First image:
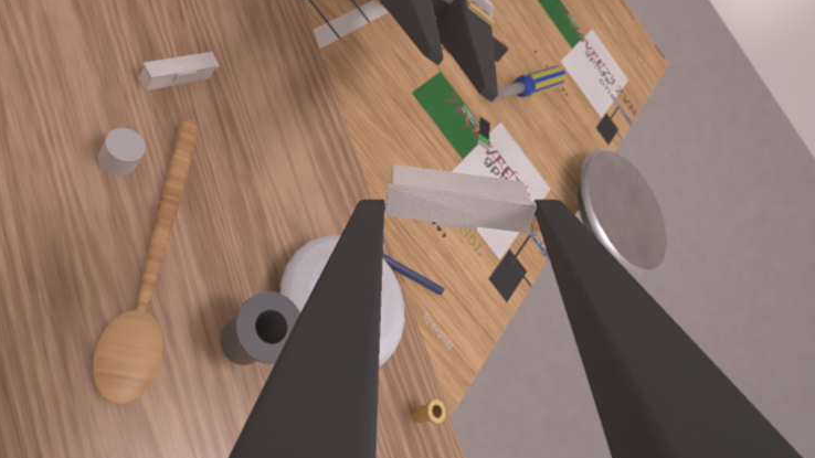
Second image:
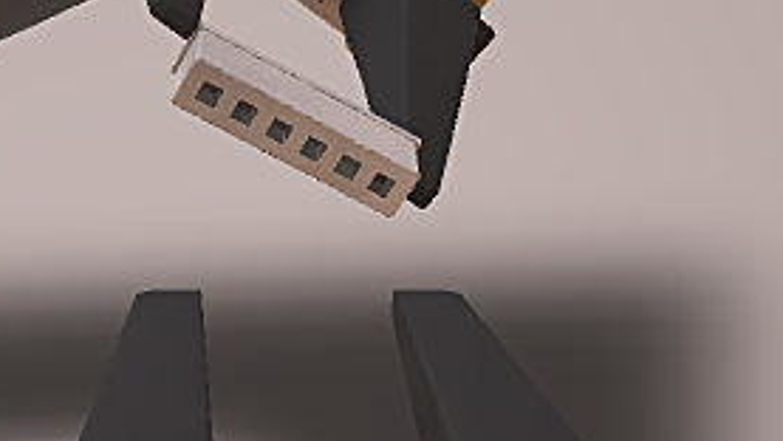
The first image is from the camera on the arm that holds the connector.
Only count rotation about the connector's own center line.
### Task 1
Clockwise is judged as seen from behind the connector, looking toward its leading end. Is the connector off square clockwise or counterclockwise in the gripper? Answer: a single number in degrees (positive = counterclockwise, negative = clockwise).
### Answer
-8
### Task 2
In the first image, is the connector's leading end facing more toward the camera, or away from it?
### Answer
Away
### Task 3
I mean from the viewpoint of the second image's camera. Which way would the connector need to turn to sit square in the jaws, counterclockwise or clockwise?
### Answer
Clockwise
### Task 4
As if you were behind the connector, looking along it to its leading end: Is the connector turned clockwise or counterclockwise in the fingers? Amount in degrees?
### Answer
8° clockwise
